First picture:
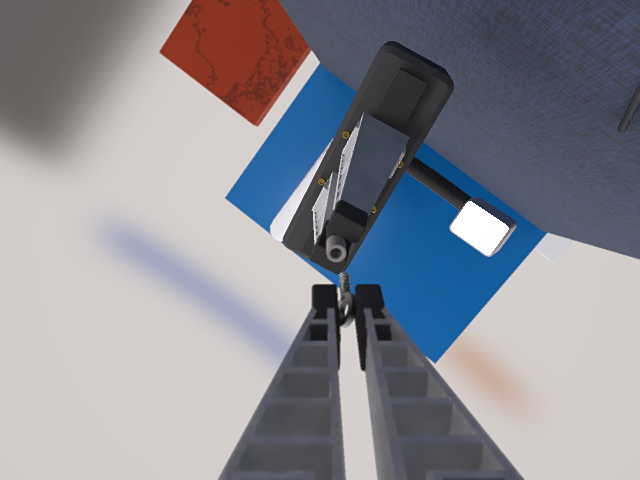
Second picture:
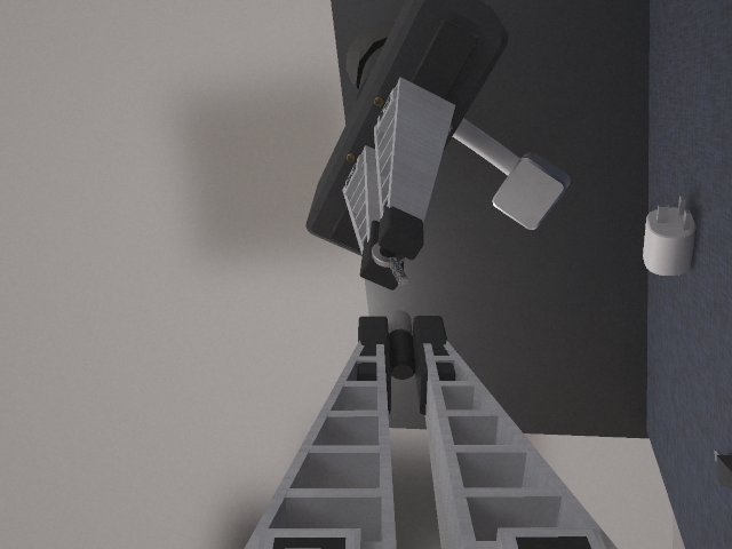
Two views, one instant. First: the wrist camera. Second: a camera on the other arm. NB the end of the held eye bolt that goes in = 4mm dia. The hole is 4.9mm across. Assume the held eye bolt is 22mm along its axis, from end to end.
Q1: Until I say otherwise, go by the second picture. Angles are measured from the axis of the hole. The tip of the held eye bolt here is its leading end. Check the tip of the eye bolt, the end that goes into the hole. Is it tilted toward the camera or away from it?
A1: Away from it
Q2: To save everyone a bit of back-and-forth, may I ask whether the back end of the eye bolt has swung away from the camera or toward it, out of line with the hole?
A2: Toward
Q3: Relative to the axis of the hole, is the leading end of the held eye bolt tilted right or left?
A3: Right
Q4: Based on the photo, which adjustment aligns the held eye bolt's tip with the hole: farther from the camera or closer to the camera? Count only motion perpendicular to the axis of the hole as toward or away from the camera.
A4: Farther
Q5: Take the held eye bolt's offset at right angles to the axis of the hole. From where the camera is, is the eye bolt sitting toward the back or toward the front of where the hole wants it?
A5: front
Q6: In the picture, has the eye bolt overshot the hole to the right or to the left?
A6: It has overshot to the right.
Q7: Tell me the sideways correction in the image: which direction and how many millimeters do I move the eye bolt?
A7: Left, 3 mm
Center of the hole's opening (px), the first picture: (336, 253)
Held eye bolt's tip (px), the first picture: (344, 275)
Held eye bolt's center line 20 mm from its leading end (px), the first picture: (346, 320)
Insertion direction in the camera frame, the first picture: [-0.01, -0.48, 0.88]
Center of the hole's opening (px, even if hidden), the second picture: (398, 320)
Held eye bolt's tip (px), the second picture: (403, 282)
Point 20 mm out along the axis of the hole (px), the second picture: (396, 283)
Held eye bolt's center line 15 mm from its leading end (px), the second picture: (389, 254)
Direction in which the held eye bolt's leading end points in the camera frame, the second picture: [0.32, 0.68, -0.66]
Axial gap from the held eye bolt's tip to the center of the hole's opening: 19 mm
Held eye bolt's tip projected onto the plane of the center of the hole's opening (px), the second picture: (406, 316)
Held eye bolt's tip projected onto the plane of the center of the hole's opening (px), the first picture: (342, 250)
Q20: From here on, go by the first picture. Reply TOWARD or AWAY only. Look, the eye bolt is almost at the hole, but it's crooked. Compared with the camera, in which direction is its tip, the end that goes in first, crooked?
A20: TOWARD
